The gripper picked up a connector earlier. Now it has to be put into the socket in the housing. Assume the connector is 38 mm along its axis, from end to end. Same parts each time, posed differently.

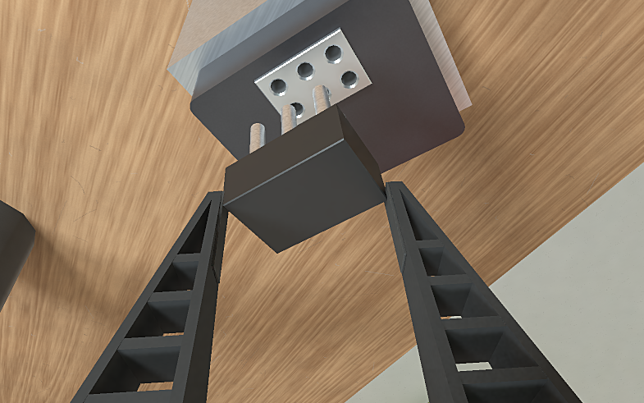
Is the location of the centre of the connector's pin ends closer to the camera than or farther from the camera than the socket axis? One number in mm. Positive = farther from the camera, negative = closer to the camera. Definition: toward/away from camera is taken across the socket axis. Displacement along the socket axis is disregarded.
-2

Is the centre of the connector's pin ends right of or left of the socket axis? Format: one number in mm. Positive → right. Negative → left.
-7
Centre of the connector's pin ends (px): (298, 123)

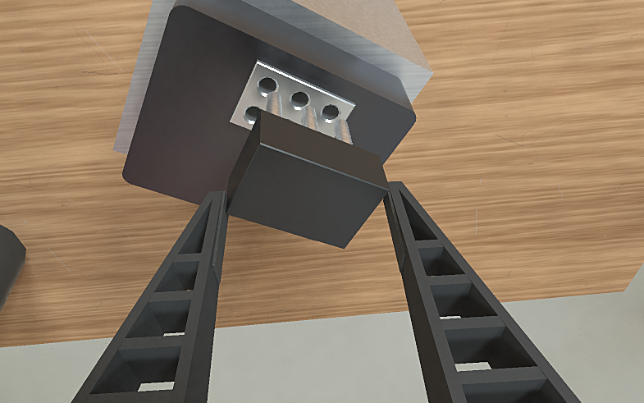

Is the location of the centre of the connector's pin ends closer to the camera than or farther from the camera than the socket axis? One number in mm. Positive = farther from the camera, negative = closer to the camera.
-2

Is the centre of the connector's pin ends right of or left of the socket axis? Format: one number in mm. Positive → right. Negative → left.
2
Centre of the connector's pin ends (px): (300, 126)

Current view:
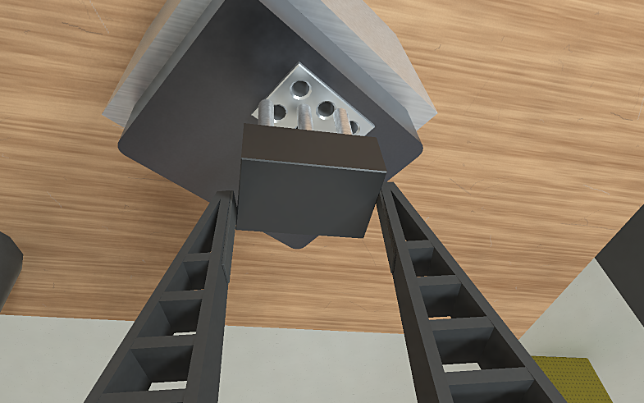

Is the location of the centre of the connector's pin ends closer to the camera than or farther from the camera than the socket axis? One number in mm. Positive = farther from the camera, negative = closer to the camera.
-6

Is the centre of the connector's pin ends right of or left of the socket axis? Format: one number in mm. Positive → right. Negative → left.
-5
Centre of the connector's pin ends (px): (300, 126)

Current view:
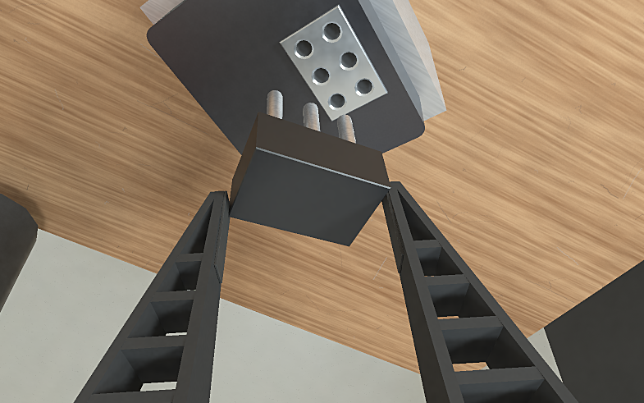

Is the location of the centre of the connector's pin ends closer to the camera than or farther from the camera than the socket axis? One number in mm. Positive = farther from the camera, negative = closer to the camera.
7

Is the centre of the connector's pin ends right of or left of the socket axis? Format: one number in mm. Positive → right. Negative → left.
-7
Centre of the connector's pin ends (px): (303, 124)
